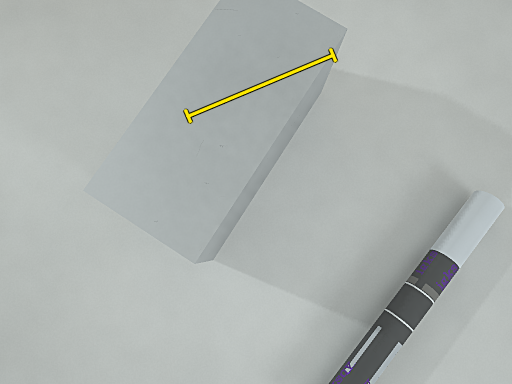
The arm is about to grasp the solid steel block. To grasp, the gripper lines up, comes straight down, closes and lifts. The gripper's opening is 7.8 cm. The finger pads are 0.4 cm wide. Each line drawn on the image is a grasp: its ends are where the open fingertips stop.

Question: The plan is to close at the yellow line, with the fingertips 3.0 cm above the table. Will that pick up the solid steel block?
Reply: No.

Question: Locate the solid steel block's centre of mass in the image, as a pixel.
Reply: (226, 131)
